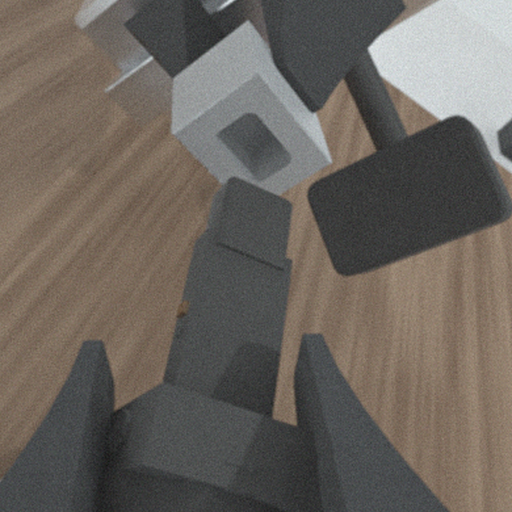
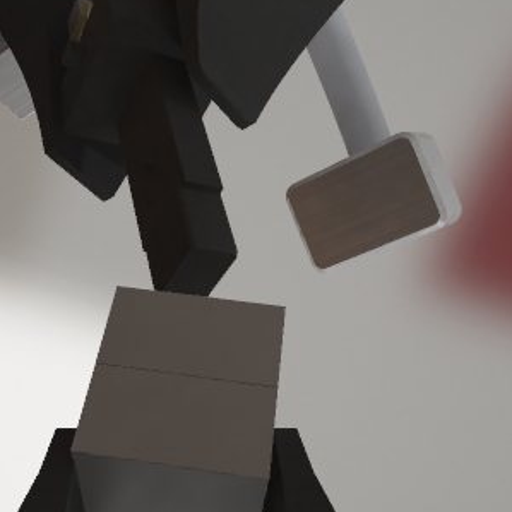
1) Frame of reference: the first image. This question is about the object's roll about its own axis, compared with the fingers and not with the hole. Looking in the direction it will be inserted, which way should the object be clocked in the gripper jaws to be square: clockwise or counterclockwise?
Counterclockwise
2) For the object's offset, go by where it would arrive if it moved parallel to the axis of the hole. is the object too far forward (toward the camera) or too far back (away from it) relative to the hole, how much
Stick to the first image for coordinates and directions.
too far back, 1.8 mm
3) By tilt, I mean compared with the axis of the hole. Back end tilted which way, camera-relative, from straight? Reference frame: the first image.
Away from the camera.
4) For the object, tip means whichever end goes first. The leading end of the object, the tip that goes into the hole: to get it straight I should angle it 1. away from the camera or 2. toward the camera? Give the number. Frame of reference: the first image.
1
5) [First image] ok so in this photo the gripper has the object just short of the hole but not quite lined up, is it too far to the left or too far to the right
too far to the left
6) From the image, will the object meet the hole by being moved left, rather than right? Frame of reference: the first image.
No
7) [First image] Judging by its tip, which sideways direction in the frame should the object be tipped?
Left
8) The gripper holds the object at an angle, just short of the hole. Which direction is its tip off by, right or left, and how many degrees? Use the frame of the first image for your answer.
Right, 15 degrees
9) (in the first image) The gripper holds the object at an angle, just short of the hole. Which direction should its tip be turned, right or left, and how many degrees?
Left, 15 degrees
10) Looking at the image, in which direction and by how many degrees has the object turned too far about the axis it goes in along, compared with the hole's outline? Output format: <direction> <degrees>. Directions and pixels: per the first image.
counterclockwise 25
